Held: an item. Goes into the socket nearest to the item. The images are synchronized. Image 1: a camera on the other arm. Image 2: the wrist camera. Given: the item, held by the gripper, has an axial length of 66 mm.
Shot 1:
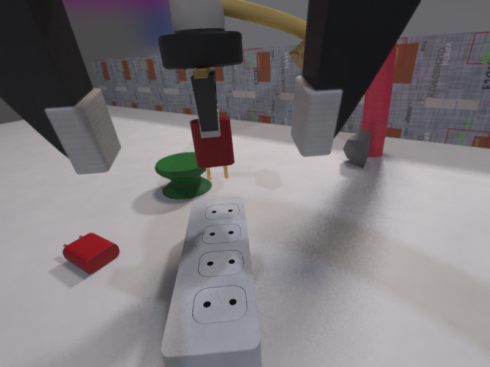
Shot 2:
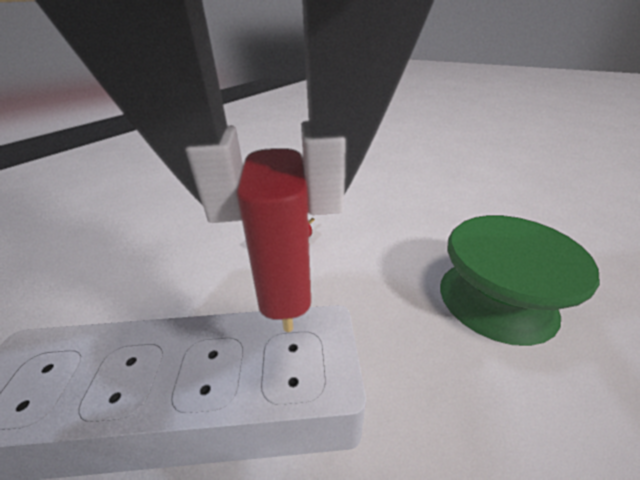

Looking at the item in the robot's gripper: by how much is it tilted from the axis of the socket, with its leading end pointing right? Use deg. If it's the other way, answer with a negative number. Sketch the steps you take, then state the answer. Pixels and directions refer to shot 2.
Leading end at (288, 310)
50 mm back along its center line: (277, 212)
If it were straight, that would be at (274, 214)
The difference has a component of 3.3 px right
At about 2.97 px/mm, that's 3.3 / 2.97 = 1.1 mm
Its top leans asin(1.1 / 50) = 1° that way, so its leading end points left
Final answer: -1
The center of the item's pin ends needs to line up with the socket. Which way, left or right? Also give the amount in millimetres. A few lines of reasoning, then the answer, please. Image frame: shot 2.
Leading end at (288, 310), socket at (293, 364)
Gap along the axis ≈ 41.4 mm
Pushed straight in, it lands at (295, 363)
Its miss has a component of 2.4 px right
Scale that way ≈ 1.96 px/mm
Offset = 2.4 / 1.96 = 1.2 mm
Final answer: Left, 1.2 mm
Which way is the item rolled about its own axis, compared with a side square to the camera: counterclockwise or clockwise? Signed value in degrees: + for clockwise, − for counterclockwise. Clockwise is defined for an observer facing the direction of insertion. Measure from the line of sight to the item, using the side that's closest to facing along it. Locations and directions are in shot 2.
+4
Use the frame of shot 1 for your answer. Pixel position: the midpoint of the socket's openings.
(222, 211)
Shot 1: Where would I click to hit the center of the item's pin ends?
(218, 178)
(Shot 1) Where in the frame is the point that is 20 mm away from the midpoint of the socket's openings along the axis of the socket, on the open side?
(220, 196)
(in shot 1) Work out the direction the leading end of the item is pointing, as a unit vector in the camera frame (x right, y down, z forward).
[0.08, 0.90, 0.42]
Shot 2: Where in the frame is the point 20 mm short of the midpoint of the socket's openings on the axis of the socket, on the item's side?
(289, 341)
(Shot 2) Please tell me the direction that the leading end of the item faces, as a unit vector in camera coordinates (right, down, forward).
[0.01, 0.81, 0.59]
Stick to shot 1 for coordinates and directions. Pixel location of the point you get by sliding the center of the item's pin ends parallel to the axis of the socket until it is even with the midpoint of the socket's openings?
(221, 210)
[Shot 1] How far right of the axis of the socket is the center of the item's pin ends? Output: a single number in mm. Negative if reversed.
-0.5
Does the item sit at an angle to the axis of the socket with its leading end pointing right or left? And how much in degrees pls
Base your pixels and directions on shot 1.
Right, 1 degree
